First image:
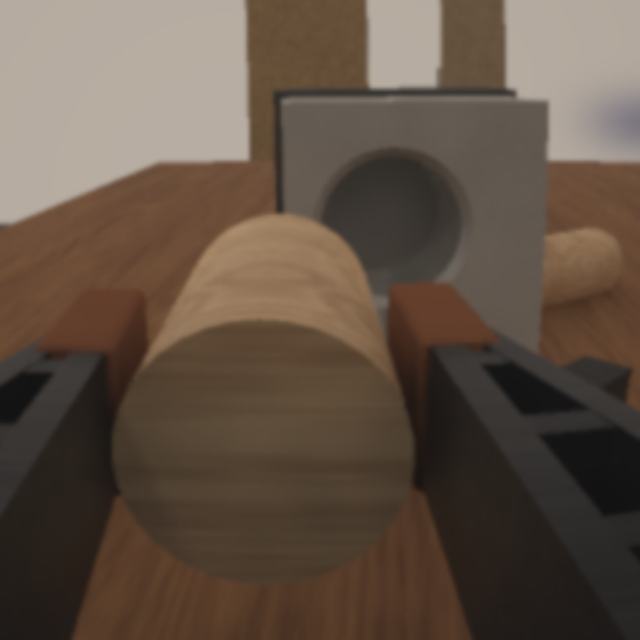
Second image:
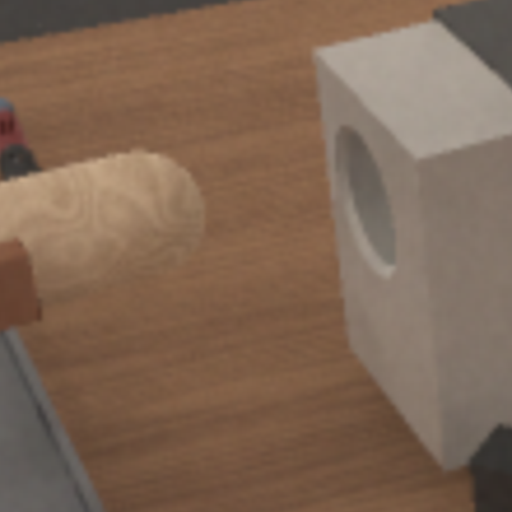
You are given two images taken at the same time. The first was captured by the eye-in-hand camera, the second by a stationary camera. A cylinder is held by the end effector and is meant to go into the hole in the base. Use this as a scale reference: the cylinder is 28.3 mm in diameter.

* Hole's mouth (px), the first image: (393, 229)
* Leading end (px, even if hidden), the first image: (281, 281)
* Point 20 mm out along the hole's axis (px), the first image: (408, 250)
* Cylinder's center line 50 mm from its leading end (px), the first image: (269, 394)
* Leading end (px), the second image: (200, 200)
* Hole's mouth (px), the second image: (364, 201)
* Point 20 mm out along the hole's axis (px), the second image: (278, 225)
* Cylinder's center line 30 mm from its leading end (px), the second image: (66, 234)
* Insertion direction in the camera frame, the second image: [0.89, -0.28, 0.37]
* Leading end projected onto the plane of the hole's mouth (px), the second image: (326, 166)
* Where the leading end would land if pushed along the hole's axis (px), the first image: (280, 245)

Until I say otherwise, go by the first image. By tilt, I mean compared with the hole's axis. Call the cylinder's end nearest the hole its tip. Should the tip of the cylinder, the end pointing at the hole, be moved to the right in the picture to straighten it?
No

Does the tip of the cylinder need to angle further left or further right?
Further left

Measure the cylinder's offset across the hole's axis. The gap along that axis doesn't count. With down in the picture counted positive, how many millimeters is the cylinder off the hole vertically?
4 mm

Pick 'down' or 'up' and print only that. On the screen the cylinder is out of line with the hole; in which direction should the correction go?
up
